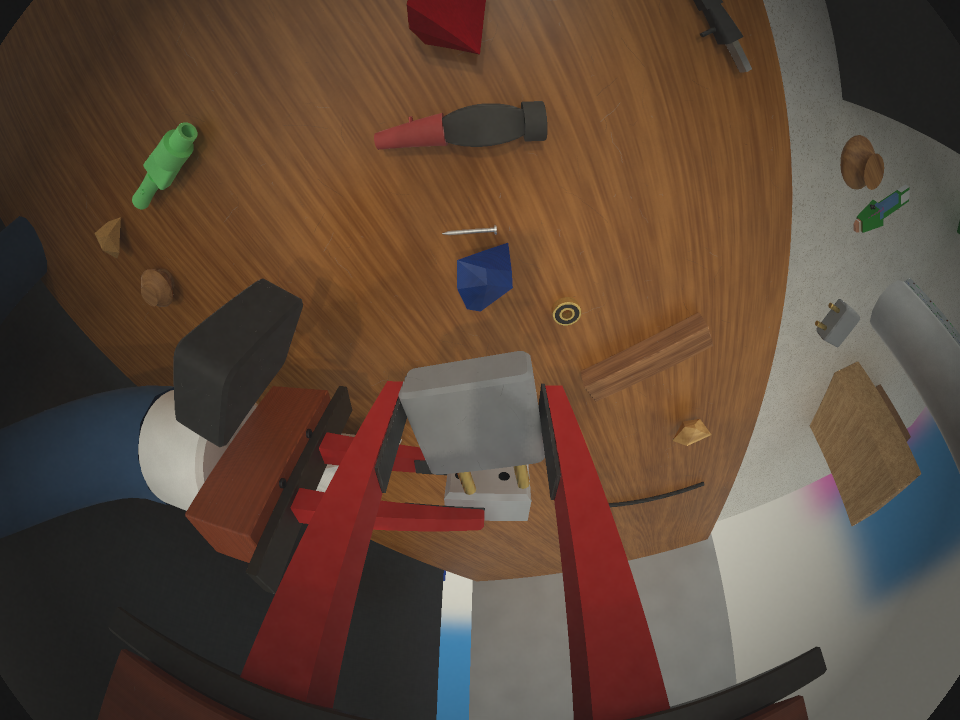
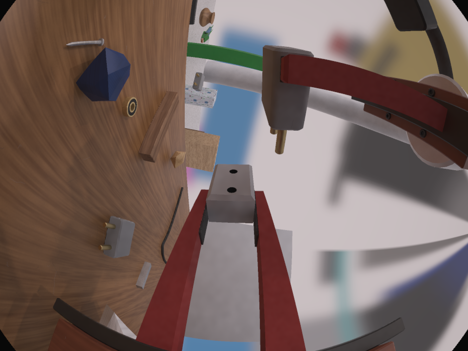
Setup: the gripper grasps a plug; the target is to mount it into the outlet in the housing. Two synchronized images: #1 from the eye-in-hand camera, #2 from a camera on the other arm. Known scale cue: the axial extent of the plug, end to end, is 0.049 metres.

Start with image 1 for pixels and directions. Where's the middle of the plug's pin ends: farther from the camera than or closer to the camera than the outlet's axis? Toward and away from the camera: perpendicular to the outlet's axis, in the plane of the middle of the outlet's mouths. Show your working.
Image 1: leading end at (497, 488), outlet at (482, 475)
Image 2: leading end at (276, 141), outlet at (232, 179)
Let g be the gap along the axis, d the offset away from image 1's camera, and s the offset to the right in image 1
s ≈ 5.9 mm
In image 1 it looks -4.4 mm out along the axis: 0.64 g + 0.77 d - 0.02 s = -4.4
In image 2 it looks 23.5 mm across the axis (right is positive): -1.0 d + 0.06 s = 23.5
Solving: g = 21.2 mm, d = -23.1 mm
=> Closer

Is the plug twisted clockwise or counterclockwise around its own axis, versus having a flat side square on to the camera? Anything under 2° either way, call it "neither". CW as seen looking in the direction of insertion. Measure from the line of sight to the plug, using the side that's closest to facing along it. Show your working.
Across its leading end, its midline runs from (464, 491) to (529, 484)
Square to the camera, that would run from (465, 496) to (528, 478)
So it's rolled about 13° clockwise
=> Clockwise

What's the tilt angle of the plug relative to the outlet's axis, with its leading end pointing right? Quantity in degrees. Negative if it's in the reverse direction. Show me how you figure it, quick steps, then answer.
Leading end at (497, 488)
30 mm back along its center line: (478, 425)
If it were straight, that would be at (500, 425)
The difference has a component of 22.0 px left
At about 3.38 px/mm, that's 22.0 / 3.38 = 6.5 mm
Its tail end leans asin(6.5 / 30) = 13° that way, so its leading end points right
=> 13

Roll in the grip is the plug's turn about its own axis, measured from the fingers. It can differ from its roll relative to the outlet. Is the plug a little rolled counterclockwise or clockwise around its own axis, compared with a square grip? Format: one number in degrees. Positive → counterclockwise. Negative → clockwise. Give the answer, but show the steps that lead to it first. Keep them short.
Across its leading end, its midline runs from (464, 491) to (529, 484)
Square in the fingers, that would run from (464, 491) to (529, 483)
So it's rolled about 0°
=> 0
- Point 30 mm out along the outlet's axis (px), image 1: (483, 425)
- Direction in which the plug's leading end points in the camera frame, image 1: [0.21, 0.85, 0.48]
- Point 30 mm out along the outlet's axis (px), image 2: (232, 128)
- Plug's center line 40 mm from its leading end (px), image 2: (283, 67)
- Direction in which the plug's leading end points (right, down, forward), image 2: [0.04, 0.72, 0.70]
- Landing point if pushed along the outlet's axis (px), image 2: (272, 175)
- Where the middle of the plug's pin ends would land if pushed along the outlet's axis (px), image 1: (494, 520)

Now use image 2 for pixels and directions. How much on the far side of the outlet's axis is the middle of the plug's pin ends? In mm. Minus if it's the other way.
7.7

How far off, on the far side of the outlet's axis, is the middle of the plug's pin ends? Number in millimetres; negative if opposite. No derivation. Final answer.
7.7
